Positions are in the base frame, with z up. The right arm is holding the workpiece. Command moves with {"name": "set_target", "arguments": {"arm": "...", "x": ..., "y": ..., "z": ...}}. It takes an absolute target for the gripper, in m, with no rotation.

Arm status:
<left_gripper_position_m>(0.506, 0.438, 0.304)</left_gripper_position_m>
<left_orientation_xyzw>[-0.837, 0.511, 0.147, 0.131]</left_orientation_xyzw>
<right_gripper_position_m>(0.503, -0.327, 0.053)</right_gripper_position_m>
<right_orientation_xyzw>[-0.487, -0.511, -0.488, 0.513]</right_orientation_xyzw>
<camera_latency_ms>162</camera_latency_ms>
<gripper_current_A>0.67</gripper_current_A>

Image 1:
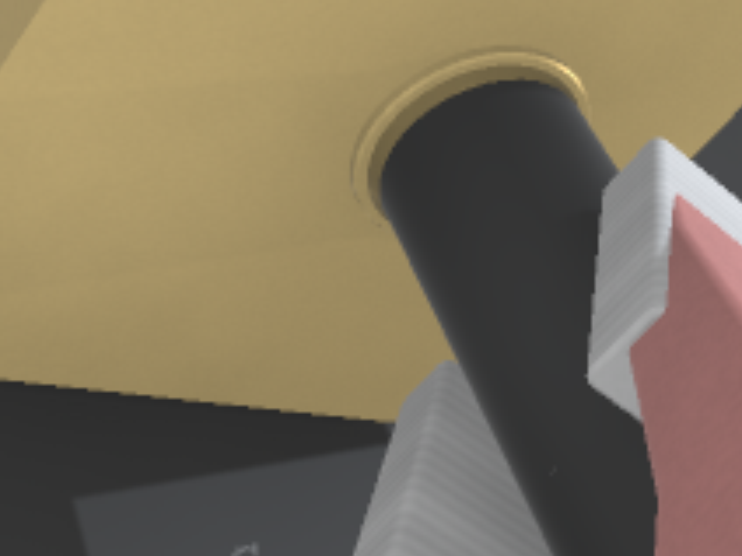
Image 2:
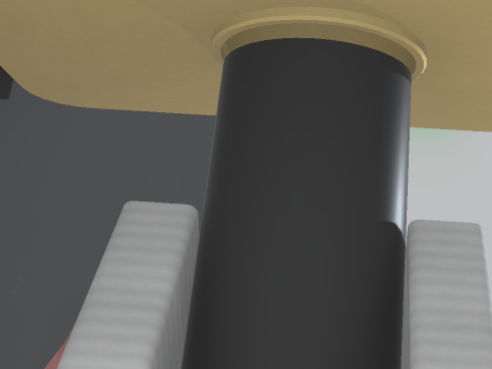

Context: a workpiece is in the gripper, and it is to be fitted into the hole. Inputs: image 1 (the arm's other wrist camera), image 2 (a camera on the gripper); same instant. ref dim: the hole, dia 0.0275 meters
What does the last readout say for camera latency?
162 ms

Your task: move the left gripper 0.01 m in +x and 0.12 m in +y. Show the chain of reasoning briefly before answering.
Now at (0.506, 0.438, 0.304)
Move by (0.010, 0.120, 0.000)
x: 0.506 + 0.010 = 0.516
y: 0.438 + 0.120 = 0.558
z: 0.304 + 0.000 = 0.304
Answer: {"name": "set_target", "arguments": {"arm": "left", "x": 0.516, "y": 0.558, "z": 0.304}}
